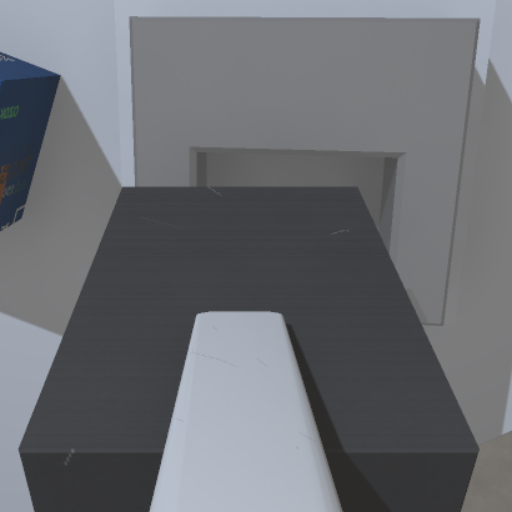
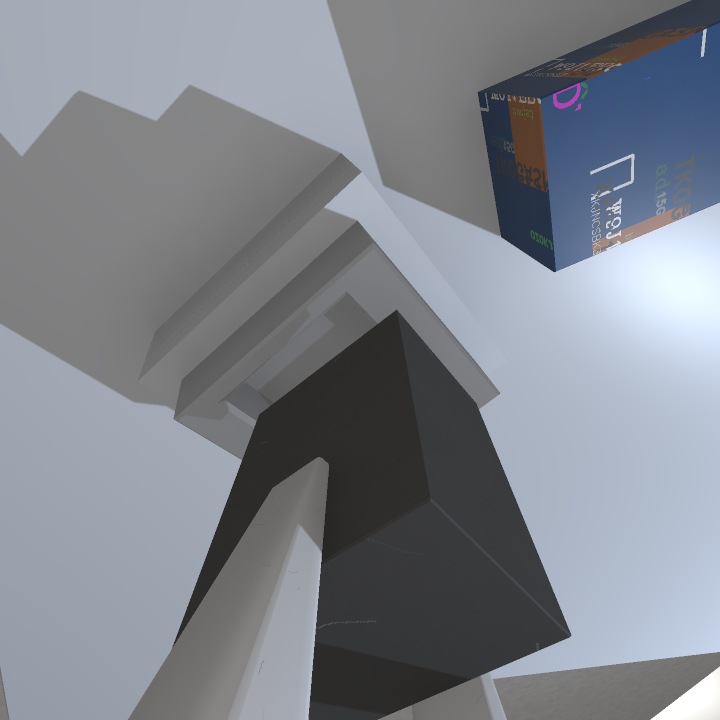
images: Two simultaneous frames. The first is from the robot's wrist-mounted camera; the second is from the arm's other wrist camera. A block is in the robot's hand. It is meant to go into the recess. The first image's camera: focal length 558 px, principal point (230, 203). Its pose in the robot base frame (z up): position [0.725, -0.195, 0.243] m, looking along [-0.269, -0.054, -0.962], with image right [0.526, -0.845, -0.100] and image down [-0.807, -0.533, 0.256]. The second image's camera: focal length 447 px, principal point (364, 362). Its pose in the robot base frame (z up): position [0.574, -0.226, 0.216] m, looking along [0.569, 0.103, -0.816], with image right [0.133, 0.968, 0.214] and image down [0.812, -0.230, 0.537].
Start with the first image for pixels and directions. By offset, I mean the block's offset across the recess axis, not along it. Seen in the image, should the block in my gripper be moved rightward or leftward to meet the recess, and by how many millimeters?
Rightward, 14 mm

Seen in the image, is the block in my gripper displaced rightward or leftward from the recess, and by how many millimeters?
Leftward, 14 mm

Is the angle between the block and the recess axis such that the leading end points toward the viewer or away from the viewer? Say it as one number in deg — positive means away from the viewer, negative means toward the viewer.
-12

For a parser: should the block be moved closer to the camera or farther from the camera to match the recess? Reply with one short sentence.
It should be moved closer to the camera.

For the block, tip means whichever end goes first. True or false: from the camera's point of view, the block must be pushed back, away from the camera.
False

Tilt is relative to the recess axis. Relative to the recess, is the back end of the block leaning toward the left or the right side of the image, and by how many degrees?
Toward the right side, 7 degrees

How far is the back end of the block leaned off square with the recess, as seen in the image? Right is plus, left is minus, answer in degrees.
7°
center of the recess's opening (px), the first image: (292, 228)
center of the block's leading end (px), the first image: (239, 258)
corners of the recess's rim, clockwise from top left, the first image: (195, 153), (399, 159), (386, 300), (196, 290)
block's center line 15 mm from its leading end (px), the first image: (240, 291)
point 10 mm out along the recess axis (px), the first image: (292, 238)
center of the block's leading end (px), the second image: (367, 408)
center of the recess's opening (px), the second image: (324, 386)
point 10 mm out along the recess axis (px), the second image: (328, 402)
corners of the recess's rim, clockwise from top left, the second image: (224, 403), (345, 298), (417, 371), (307, 458)
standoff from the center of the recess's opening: 28 mm
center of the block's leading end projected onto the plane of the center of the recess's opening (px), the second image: (351, 363)
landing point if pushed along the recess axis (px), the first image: (246, 227)

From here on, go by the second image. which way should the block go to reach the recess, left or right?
left

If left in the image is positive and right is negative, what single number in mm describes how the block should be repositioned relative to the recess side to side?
+13 mm
